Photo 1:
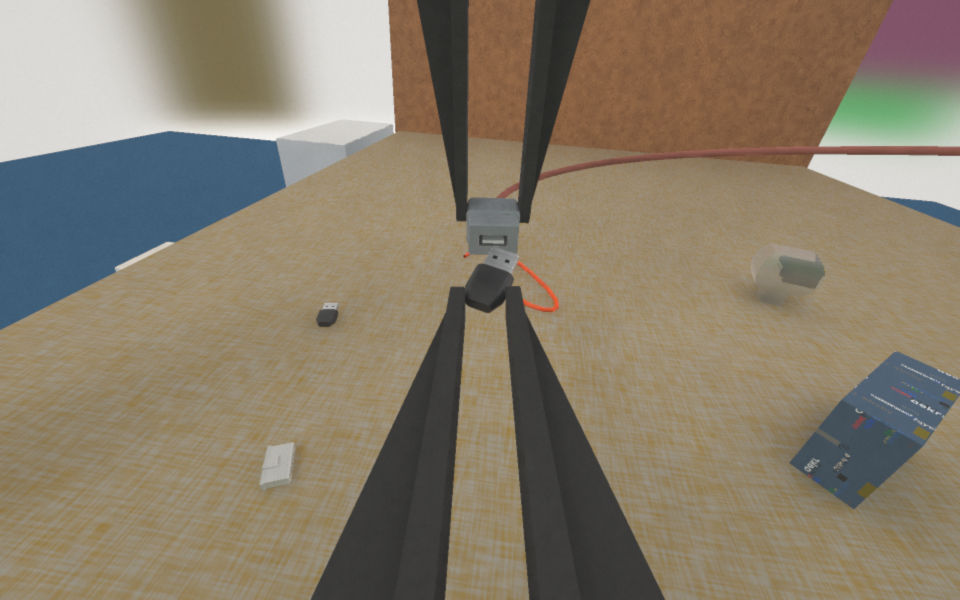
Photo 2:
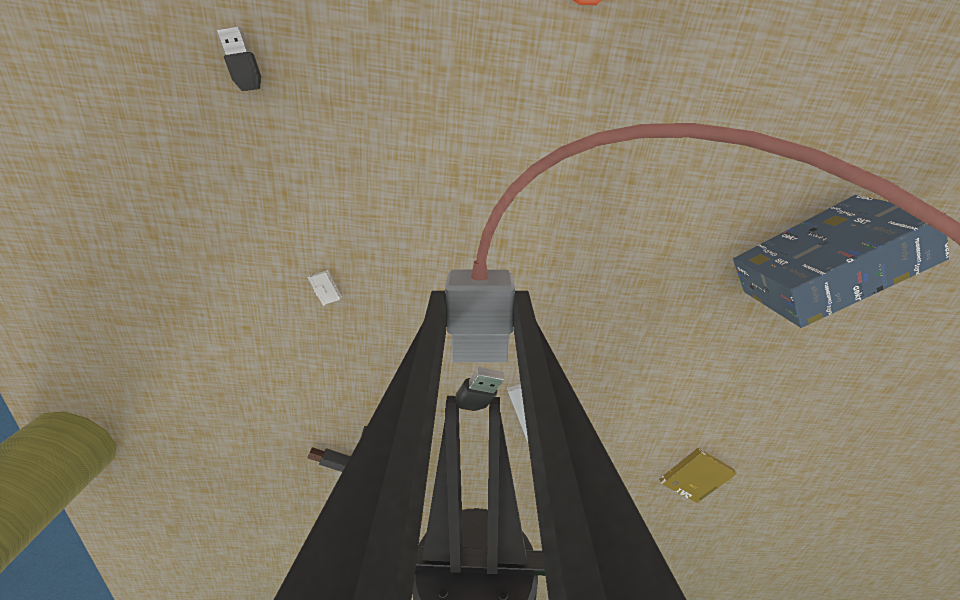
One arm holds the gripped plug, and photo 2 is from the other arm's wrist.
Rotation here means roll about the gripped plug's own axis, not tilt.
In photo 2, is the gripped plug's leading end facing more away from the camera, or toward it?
toward

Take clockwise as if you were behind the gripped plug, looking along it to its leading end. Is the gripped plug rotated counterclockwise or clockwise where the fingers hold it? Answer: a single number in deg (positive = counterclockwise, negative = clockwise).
-3

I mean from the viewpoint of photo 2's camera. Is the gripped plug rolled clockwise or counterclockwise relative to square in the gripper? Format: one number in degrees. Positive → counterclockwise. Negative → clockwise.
3
